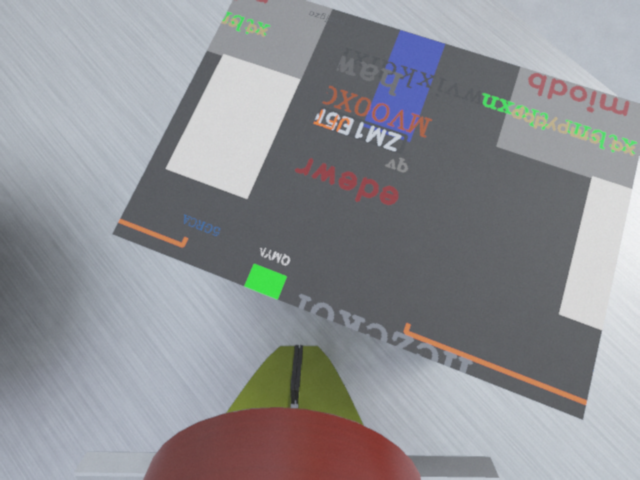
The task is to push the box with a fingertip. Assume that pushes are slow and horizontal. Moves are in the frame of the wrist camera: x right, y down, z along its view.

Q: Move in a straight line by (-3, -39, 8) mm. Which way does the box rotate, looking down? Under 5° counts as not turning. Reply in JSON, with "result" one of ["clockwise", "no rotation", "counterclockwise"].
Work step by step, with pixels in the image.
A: The push goes from (299, 351) to (294, 250).
In the image, it goes mostly up.
The center of mass is at (367, 214). Projected to the push's height, it's at (363, 223).
The push's line passes left of the center of mass.
Pushing up, left of the center of mass, turns it clockwise.
Answer: {"result": "clockwise"}
